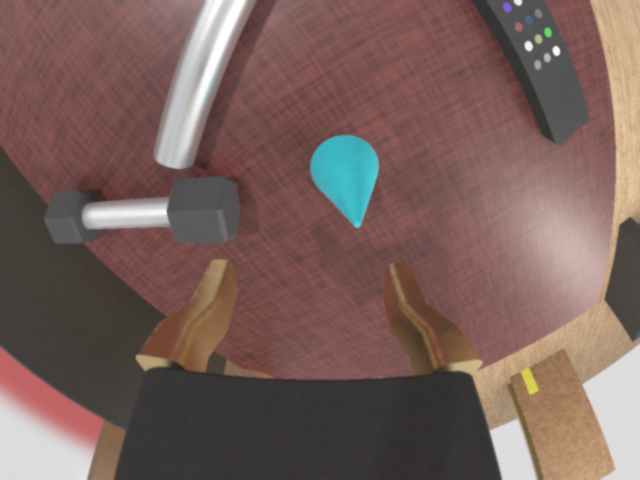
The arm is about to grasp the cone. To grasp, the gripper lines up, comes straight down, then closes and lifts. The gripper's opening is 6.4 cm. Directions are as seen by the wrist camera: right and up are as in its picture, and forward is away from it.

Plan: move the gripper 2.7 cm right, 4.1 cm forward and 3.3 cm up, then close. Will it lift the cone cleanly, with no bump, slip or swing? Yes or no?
Yes

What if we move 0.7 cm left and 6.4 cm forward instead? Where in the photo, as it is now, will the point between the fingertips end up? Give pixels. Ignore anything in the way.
[302, 266]

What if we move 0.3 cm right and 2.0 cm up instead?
[317, 231]

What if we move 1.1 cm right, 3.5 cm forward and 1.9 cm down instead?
[333, 305]

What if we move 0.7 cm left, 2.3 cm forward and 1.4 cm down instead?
[298, 301]

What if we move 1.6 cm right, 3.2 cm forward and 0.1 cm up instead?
[342, 269]

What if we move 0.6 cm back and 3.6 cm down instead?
[310, 363]

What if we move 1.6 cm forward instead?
[311, 275]

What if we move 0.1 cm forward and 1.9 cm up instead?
[310, 234]
